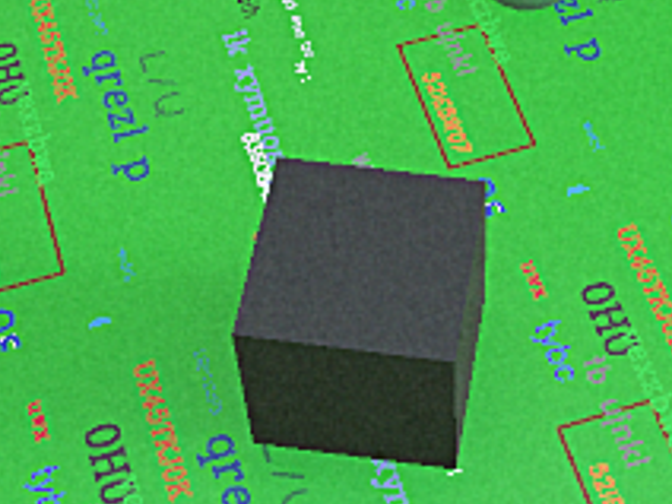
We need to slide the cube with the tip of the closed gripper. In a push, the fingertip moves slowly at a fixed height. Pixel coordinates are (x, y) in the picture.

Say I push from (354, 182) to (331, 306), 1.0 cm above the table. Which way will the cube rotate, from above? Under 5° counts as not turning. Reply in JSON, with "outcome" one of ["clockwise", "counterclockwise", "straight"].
{"outcome": "counterclockwise"}

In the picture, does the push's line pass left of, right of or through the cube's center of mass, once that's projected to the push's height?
Left of it

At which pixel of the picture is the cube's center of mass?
(367, 314)
